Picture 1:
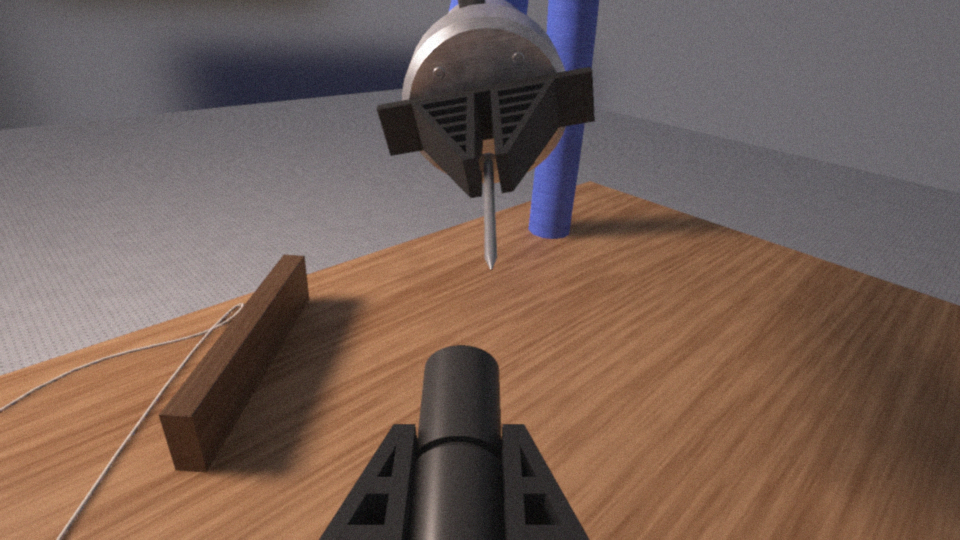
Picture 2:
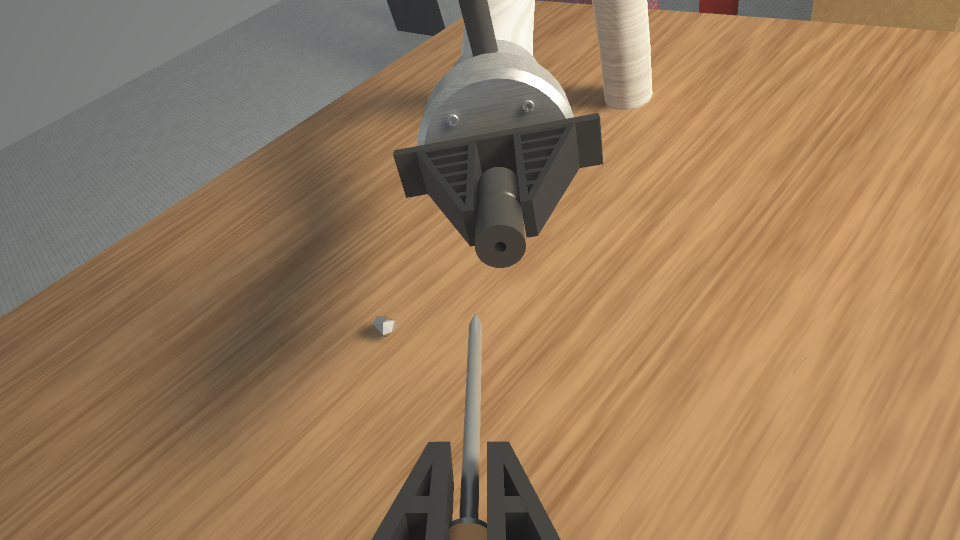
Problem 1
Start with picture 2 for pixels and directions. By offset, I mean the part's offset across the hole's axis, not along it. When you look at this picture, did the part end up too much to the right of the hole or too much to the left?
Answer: left
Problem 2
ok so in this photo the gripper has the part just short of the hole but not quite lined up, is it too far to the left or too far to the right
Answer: too far to the left
